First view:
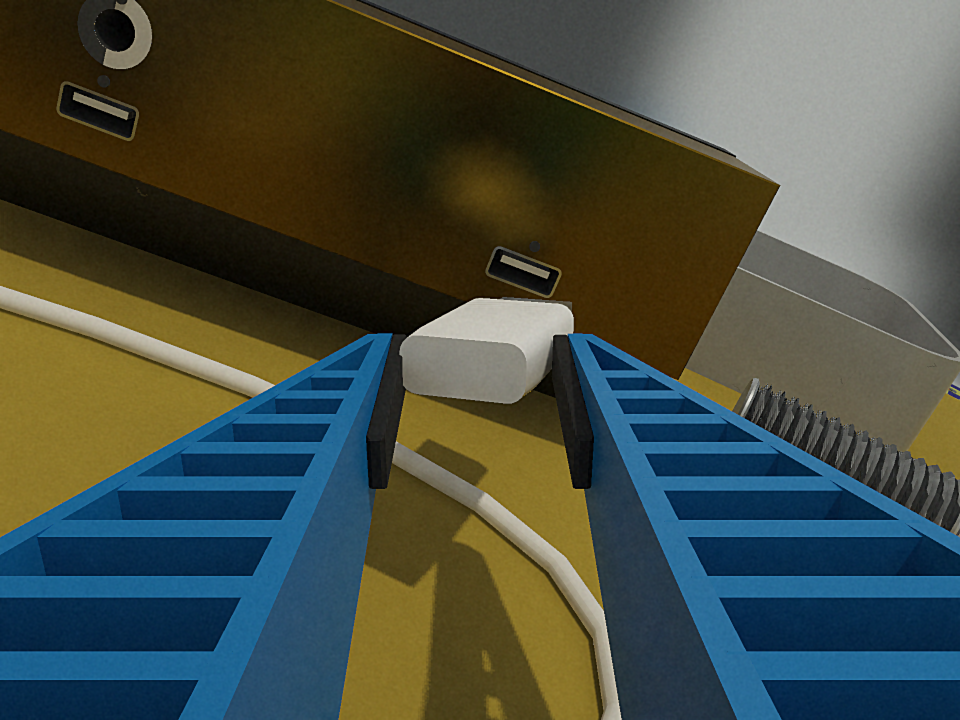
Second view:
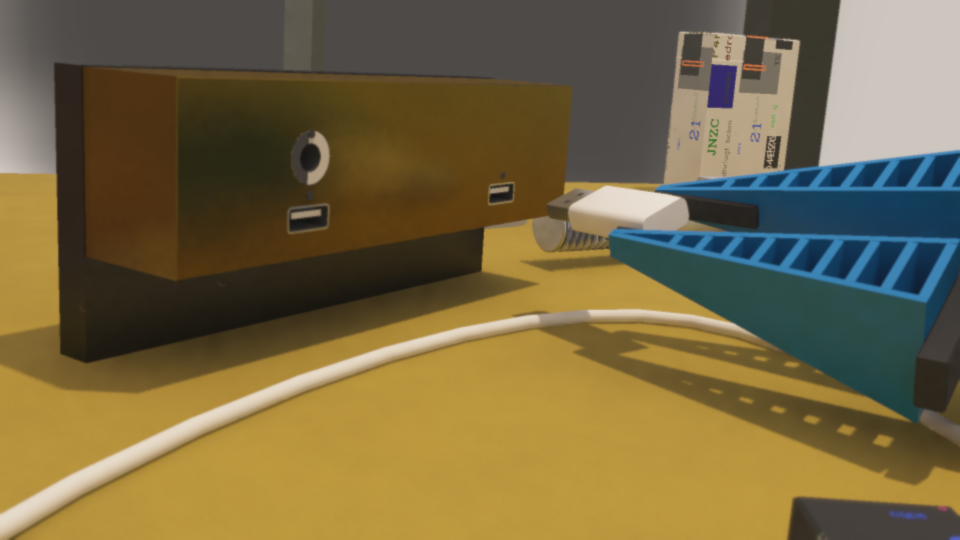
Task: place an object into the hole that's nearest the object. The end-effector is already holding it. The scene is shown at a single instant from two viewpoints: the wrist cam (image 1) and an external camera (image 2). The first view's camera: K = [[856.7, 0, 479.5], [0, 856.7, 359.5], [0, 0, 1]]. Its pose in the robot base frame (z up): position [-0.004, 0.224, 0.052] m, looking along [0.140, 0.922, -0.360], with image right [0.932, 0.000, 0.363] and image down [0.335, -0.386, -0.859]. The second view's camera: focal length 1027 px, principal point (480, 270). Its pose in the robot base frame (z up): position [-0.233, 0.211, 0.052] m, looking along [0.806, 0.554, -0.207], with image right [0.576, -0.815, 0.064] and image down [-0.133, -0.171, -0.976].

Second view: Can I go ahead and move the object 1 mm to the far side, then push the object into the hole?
Not yet. That move goes the wrong way. Swing the object's tail end 19.0° to the far side, pivoting on its tip. Turn it 21.3° clockwise, as seen from its tail end. Shift the object 1 mm to the near side. Then guide it straight in.
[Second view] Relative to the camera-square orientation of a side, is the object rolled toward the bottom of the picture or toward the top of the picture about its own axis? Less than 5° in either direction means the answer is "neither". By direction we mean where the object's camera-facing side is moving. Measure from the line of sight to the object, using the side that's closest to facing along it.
down
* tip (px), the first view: (536, 312)
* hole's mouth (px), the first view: (523, 272)
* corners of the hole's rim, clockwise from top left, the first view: (497, 247), (560, 271), (549, 296), (486, 273)
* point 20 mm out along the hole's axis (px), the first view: (529, 307)
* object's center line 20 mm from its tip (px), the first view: (505, 335)
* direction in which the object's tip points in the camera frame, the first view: [0.29, -0.22, 0.93]
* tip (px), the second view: (562, 203)
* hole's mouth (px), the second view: (501, 193)
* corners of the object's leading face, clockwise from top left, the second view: (545, 204), (575, 187), (579, 201), (549, 218)
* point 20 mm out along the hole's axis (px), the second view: (559, 202)
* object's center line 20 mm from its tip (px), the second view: (610, 211)
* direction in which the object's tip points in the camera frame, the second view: [-0.59, -0.16, 0.79]
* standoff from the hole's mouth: 20 mm
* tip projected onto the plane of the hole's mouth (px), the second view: (504, 193)
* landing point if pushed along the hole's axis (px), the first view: (529, 276)
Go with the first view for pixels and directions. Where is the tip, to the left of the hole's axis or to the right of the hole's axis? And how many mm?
1 mm right
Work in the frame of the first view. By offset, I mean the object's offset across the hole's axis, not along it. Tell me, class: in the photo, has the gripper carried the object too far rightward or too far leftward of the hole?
It has carried it too far rightward.
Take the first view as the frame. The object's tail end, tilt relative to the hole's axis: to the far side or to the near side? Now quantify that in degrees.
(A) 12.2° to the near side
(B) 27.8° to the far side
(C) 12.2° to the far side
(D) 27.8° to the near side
A
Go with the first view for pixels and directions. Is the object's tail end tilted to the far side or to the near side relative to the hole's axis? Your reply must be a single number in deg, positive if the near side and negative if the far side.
12.2
